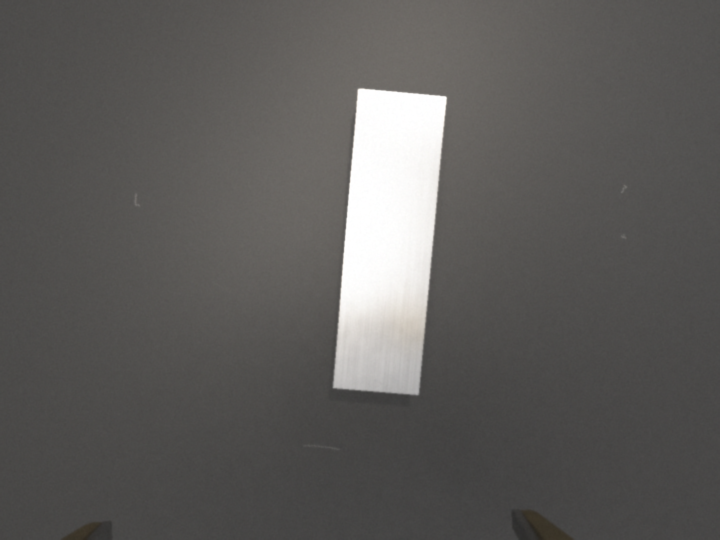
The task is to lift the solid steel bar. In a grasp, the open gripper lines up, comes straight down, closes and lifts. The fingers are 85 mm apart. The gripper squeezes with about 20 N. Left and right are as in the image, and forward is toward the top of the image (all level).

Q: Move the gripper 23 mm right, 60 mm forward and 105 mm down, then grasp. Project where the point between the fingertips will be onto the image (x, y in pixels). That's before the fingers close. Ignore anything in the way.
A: [386, 247]

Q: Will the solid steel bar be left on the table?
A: No
